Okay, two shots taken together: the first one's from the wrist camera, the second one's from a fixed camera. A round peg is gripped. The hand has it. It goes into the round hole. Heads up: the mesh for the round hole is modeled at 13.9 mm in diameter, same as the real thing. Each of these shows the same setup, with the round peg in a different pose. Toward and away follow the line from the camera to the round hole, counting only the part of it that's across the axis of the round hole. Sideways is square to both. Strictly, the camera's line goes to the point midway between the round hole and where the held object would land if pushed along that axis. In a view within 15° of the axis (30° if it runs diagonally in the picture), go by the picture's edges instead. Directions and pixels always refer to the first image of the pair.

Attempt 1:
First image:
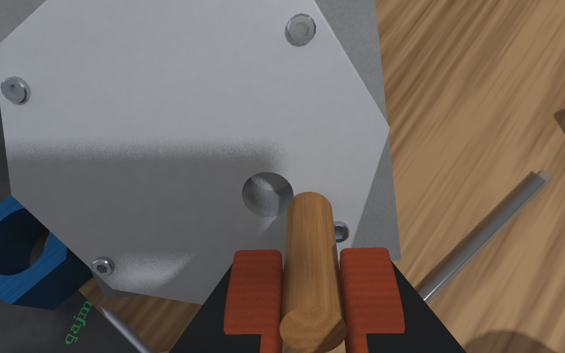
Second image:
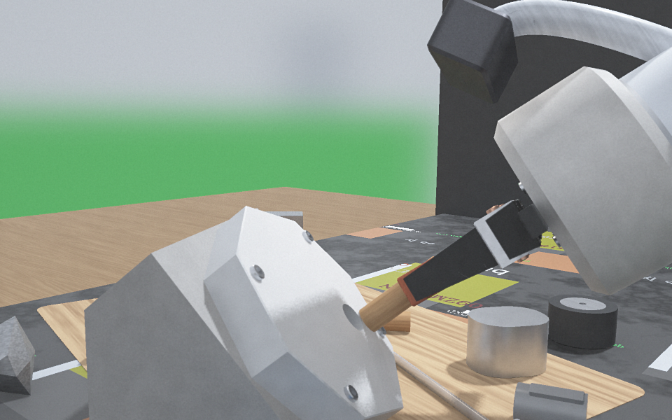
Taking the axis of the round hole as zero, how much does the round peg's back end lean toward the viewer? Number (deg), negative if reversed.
0
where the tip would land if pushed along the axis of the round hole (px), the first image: (309, 209)

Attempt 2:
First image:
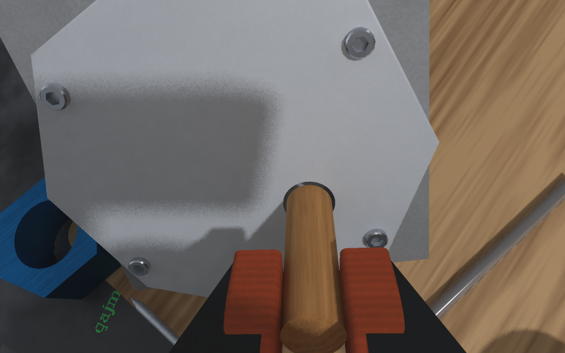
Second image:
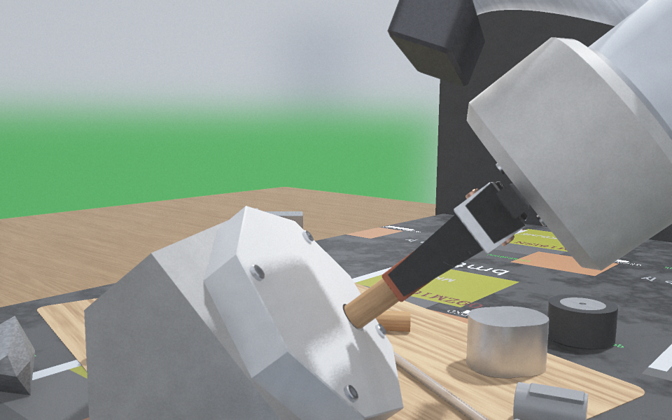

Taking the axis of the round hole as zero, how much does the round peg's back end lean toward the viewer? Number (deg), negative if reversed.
0
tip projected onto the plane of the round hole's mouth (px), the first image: (309, 203)

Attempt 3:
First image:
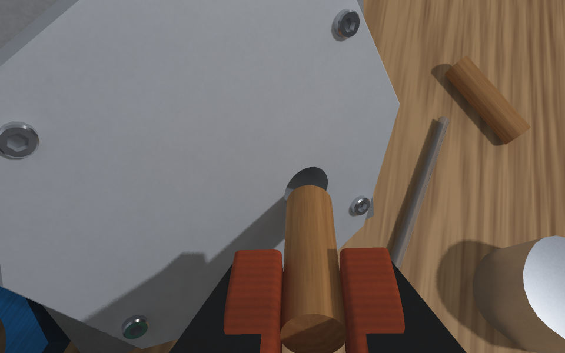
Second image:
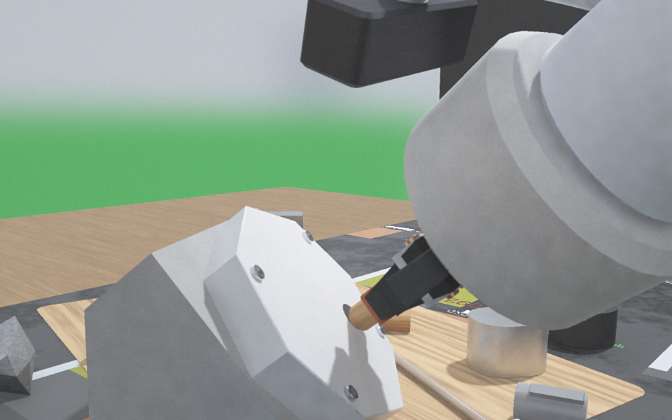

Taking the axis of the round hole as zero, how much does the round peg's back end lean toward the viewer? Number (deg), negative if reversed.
20
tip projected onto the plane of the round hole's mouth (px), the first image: (302, 198)
